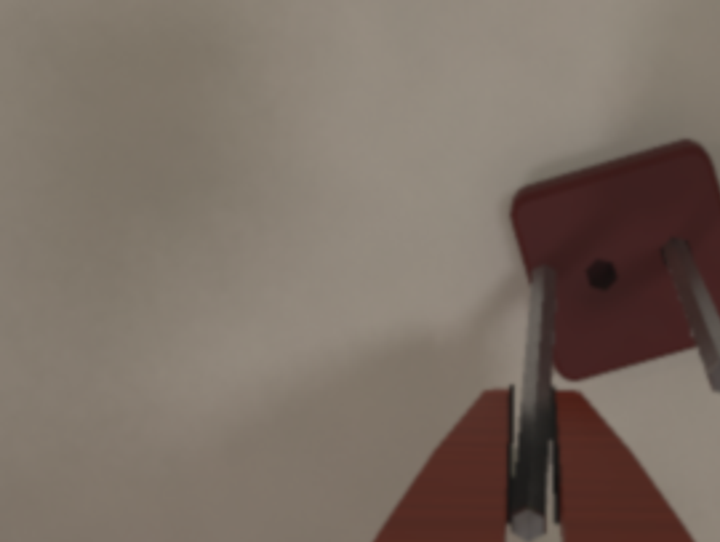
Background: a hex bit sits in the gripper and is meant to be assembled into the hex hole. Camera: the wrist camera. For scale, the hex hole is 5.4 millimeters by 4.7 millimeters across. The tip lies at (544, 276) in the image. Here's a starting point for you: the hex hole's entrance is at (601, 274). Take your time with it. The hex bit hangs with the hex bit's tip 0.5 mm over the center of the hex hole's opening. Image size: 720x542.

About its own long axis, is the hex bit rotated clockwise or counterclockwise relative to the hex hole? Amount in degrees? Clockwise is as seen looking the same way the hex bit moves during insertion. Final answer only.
17° clockwise
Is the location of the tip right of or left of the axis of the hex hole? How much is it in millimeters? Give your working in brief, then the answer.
Tip at (544, 276), hex hole at (601, 274)
Gap along the axis ≈ 0.5 mm
Pushed straight in, it lands at (544, 275)
Its miss has a component of 57.2 px left
Scale that way ≈ 6.17 px/mm
Offset = 57.2 / 6.17 = 9.3 mm
So: 9.3 mm left
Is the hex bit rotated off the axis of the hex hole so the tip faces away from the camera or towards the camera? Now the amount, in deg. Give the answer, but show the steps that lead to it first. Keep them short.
Tip at (544, 276)
50 mm back along its center line: (531, 468)
If it were straight, that would be at (538, 395)
The difference has a component of 76.0 px away from the camera
At about 8.67 px/mm, that's 76.0 / 8.67 = 8.8 mm
Its tail end leans asin(8.8 / 50) = 10° that way, so its tip points towards the camera
So: 10° towards
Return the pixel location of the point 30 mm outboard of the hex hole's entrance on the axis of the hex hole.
(610, 336)
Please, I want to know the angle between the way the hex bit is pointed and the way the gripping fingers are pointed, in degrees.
5
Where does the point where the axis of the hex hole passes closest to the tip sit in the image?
(601, 275)
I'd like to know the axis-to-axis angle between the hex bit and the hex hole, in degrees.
10
